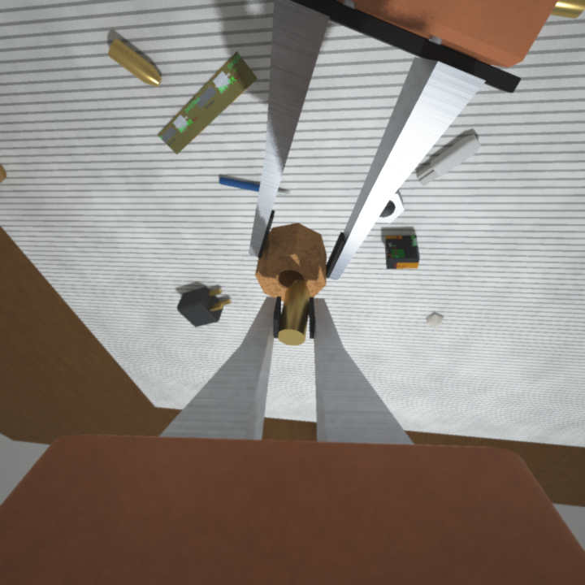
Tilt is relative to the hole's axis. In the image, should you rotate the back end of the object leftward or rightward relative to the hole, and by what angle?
Rightward, 3°
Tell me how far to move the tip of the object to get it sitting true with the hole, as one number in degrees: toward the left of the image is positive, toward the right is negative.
3°
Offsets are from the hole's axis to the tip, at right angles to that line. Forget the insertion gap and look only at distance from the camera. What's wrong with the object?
Too far from the camera.
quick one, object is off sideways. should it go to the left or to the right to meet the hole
to the left
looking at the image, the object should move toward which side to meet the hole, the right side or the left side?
the left side
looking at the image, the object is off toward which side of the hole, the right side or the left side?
the right side
